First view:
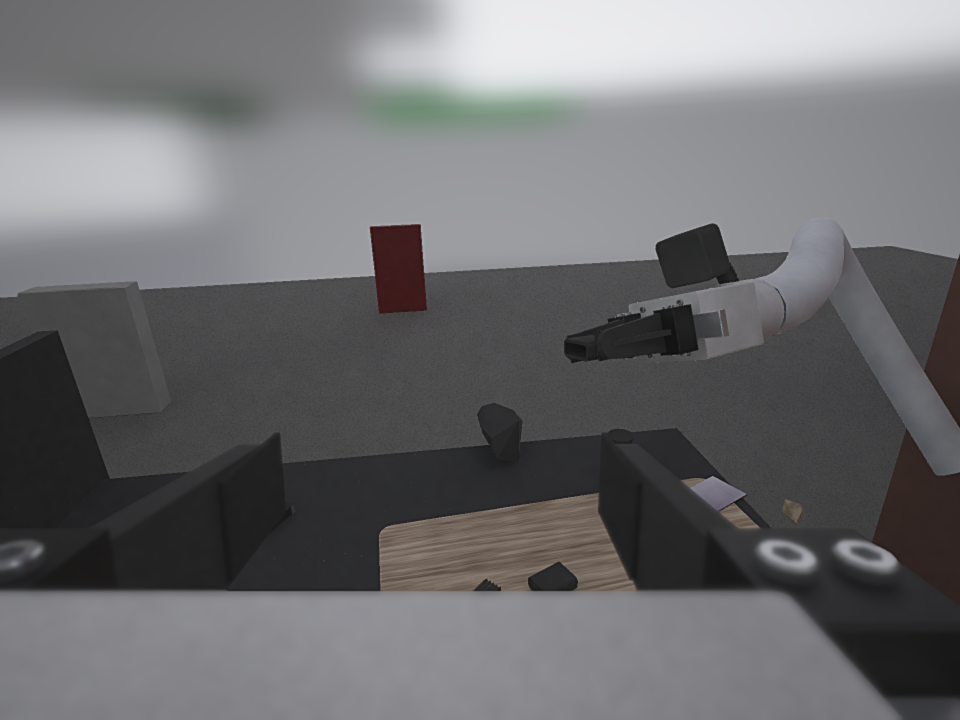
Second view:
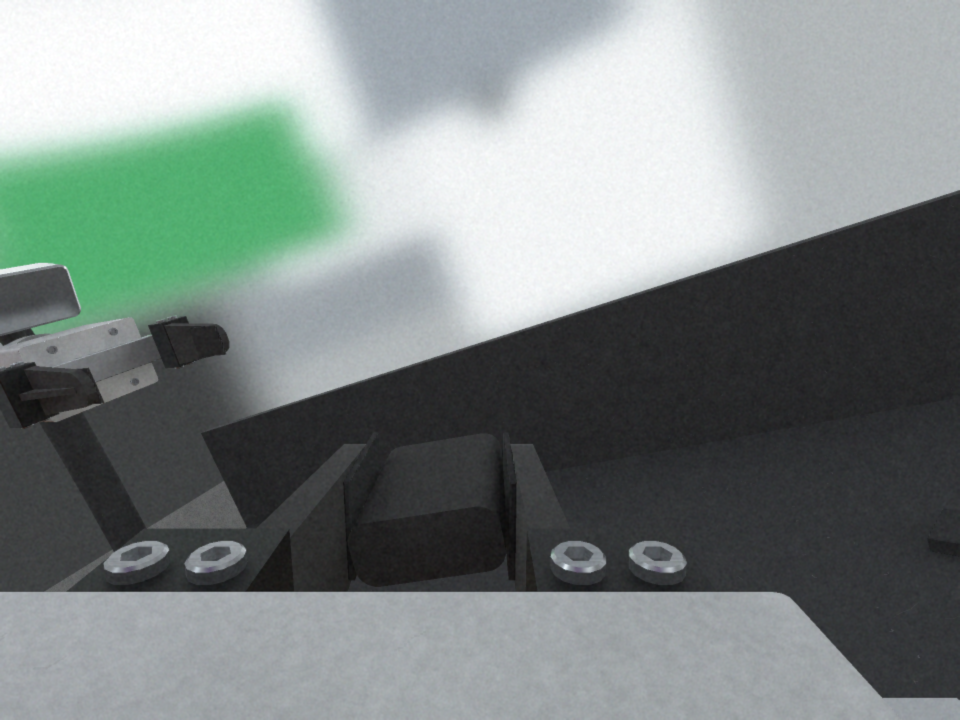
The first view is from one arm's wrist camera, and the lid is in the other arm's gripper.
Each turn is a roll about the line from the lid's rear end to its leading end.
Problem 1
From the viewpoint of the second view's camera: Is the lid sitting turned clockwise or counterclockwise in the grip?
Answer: counterclockwise

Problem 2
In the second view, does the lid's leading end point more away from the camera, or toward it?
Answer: away

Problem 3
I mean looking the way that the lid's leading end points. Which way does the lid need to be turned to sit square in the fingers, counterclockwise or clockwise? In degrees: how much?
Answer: clockwise, 10.8 degrees

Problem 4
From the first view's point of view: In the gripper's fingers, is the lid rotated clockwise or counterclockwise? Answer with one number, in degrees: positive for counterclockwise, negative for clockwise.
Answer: -10.8
